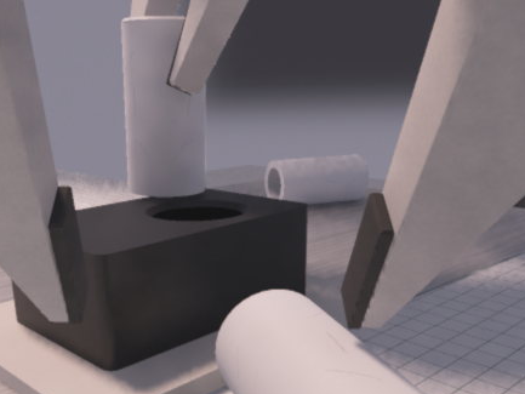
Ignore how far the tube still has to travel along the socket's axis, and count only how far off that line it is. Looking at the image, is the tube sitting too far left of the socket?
Yes

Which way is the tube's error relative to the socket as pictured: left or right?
Left

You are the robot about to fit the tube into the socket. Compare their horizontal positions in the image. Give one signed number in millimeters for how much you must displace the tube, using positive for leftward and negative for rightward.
-10 mm

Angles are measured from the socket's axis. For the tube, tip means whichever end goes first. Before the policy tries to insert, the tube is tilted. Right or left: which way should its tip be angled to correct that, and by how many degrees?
Right, 2 degrees

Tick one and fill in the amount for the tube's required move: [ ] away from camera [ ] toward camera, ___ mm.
Toward camera, 32 mm

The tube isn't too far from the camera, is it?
Yes, it is.

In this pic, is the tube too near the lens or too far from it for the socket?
Too far
